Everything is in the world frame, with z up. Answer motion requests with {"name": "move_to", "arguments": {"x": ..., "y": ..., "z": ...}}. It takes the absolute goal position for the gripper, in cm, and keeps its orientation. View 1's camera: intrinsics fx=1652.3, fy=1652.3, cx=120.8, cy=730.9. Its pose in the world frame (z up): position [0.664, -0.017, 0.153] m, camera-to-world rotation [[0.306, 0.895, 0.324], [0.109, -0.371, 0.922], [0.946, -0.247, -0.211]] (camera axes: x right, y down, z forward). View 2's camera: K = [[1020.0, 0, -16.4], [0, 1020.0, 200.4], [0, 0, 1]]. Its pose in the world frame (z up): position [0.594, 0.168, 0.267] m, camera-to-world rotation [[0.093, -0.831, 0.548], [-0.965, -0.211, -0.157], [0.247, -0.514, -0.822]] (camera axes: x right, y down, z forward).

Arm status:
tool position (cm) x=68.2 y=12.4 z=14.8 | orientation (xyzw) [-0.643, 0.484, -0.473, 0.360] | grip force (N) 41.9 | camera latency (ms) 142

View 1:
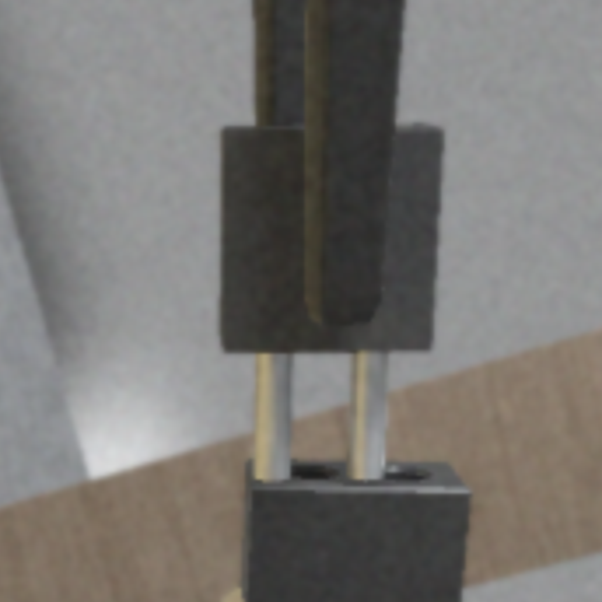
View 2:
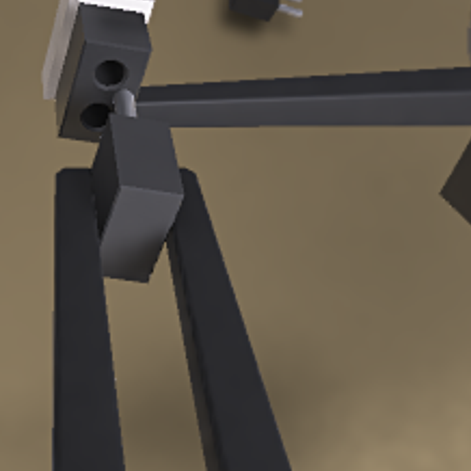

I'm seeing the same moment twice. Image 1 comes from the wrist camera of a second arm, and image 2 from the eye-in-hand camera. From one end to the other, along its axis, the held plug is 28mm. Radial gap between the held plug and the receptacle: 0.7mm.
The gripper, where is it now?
x=68.2 y=12.4 z=14.8

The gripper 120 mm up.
{"name": "move_to", "arguments": {"x": 68.2, "y": 12.4, "z": 26.8}}

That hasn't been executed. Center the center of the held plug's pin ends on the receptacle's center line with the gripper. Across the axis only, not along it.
{"name": "move_to", "arguments": {"x": 68.3, "y": 12.7, "z": 15.1}}
